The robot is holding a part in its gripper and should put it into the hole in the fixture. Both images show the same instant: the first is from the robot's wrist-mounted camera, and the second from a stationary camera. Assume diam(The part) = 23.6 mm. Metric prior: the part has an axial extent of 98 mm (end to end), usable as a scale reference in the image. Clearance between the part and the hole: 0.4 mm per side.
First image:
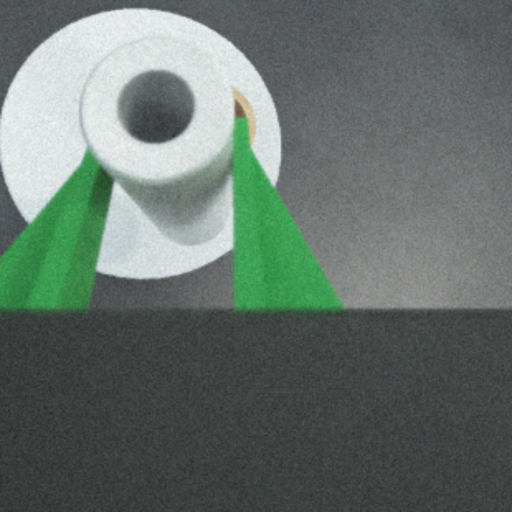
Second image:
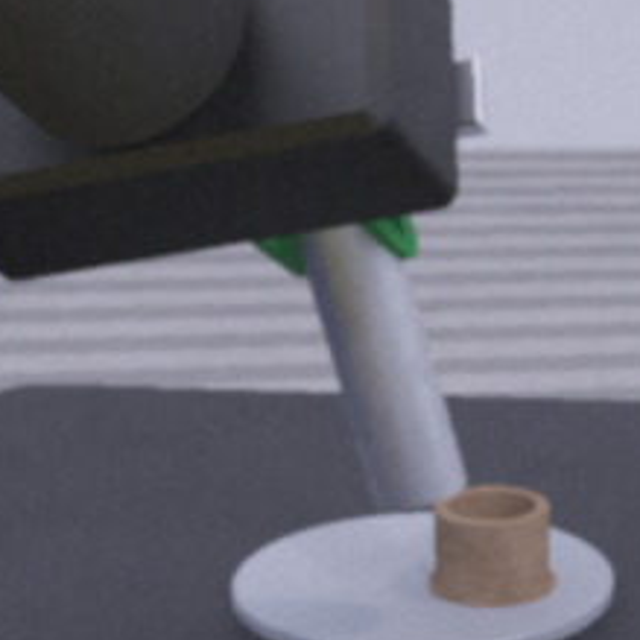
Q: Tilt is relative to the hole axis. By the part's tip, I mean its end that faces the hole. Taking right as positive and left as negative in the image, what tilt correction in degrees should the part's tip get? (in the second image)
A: -14.0°

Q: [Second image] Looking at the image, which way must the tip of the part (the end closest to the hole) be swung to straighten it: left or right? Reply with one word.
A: left

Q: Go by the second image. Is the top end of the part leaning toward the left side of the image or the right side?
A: Left side

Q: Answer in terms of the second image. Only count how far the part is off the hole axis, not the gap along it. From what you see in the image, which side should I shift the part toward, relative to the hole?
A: The right

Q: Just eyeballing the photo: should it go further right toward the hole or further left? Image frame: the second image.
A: It should go further right.

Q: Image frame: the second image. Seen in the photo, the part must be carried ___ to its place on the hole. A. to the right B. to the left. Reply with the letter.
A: A

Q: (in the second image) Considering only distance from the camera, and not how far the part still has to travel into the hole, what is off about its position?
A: It is too close to the camera
